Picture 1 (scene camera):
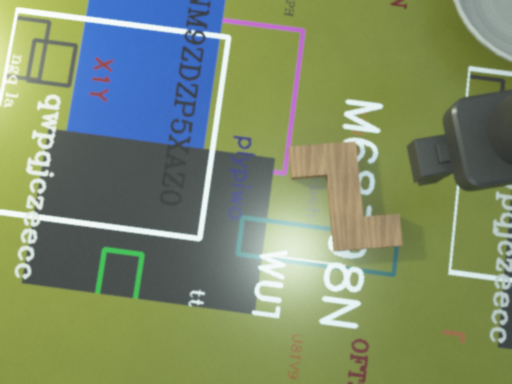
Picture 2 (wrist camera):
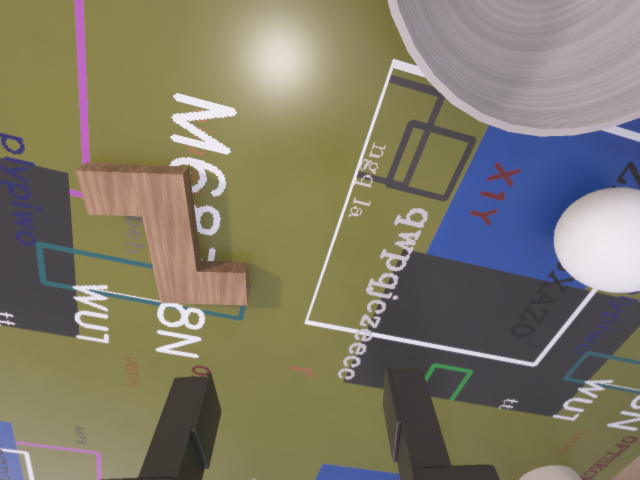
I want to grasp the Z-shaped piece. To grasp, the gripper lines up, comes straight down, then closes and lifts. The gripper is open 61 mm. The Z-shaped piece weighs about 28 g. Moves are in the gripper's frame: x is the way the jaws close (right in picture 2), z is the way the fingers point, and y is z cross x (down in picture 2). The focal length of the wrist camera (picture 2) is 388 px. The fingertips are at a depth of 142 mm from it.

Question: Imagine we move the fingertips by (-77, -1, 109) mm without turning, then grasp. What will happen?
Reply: It's held firmly, and lifts cleanly.
